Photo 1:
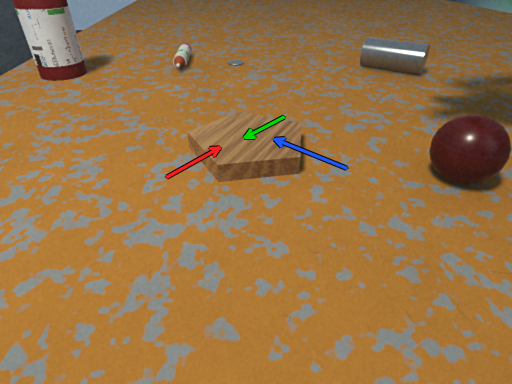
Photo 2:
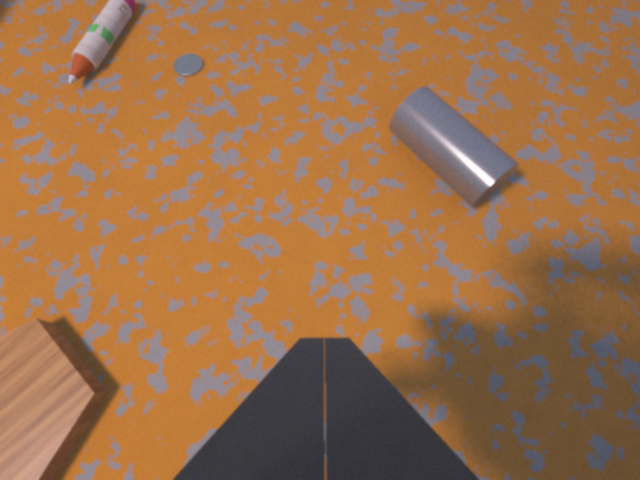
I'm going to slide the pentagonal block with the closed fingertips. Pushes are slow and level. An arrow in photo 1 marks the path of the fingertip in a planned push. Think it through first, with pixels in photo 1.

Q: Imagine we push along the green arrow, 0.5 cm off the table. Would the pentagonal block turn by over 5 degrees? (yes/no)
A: Center of mass: (249, 143)
Path: (283, 117) to (245, 137)
Looking along the push, its line passes 1.0 cm right of the center of mass.
Pushing on the right turns it counterclockwise.
Answer: yes
